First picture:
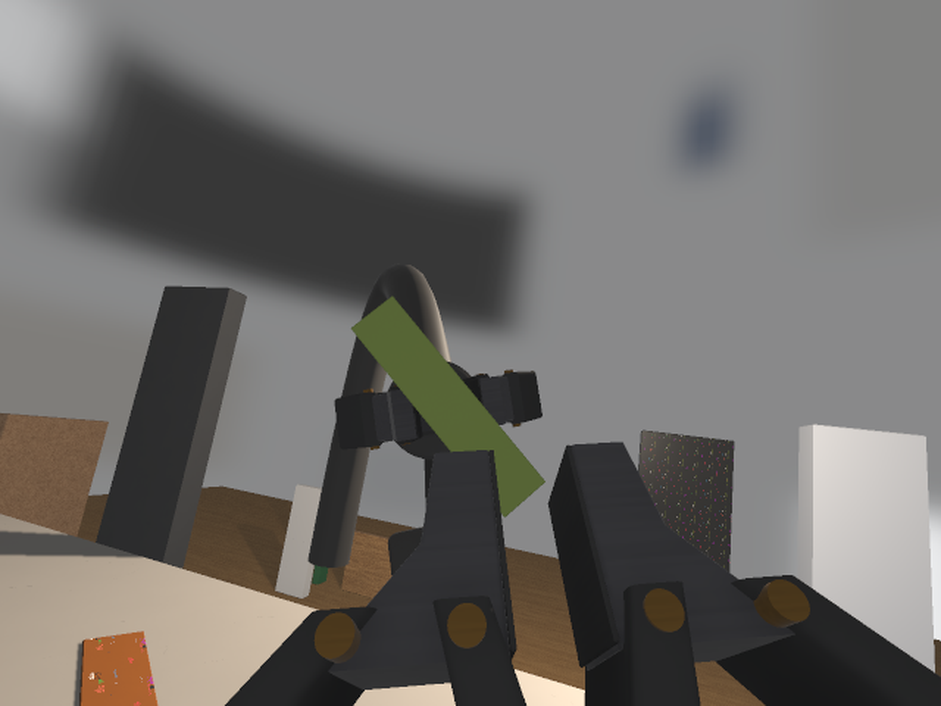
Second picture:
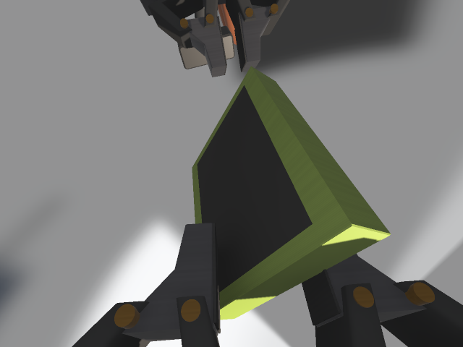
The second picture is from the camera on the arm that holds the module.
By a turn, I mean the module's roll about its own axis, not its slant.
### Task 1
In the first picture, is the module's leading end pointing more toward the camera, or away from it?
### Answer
Toward
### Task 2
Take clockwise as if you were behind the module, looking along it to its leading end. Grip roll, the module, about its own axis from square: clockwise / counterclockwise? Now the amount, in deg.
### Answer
Clockwise, 31°
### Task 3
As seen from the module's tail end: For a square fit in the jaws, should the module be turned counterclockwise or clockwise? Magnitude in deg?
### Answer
Counterclockwise, 31°
